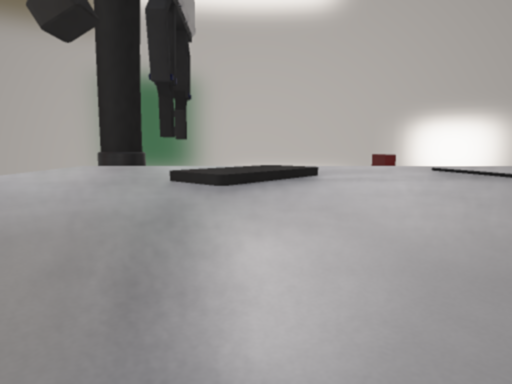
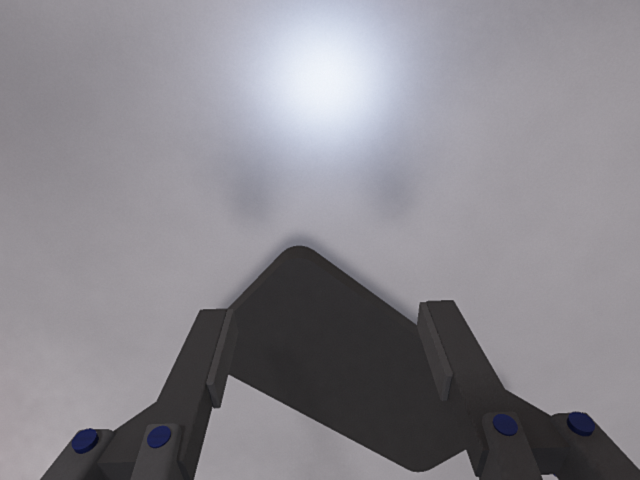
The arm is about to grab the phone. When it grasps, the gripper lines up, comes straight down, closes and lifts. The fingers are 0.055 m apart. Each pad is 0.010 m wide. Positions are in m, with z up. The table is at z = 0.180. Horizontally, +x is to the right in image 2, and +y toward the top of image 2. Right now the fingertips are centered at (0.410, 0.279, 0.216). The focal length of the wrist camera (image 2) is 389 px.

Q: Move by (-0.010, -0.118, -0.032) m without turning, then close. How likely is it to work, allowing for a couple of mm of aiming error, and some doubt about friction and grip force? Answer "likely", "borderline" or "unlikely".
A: unlikely

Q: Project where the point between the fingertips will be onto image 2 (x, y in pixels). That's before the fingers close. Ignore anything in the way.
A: (304, 446)

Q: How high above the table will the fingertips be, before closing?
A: 0.005 m
